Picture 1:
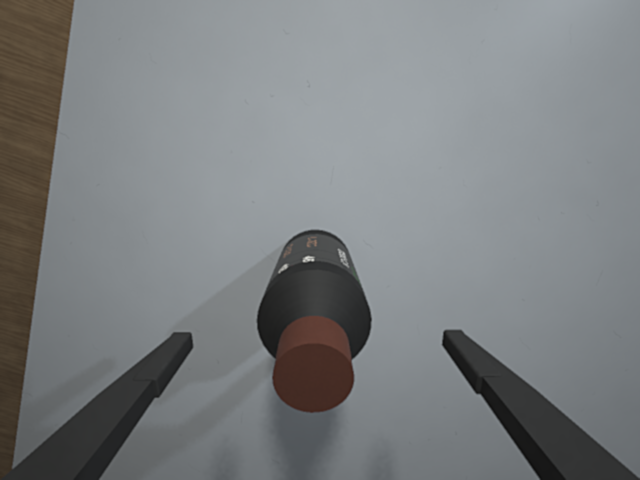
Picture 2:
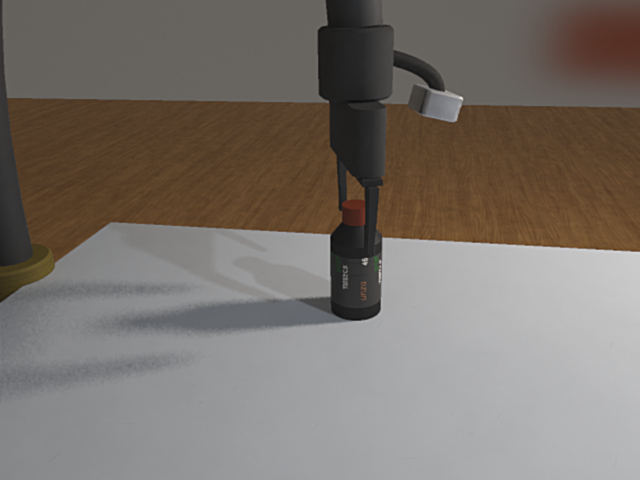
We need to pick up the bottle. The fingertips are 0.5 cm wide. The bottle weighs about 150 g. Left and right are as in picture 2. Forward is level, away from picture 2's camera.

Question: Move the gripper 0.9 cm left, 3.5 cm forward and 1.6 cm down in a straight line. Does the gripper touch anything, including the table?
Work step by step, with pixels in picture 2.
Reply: Path of the gripper's tip: (354, 229) to (344, 230)
Height above the table: 9.0 cm to 7.5 cm
After 3.2 cm, a finger hits the bottle at (360, 250).
Answer: Yes
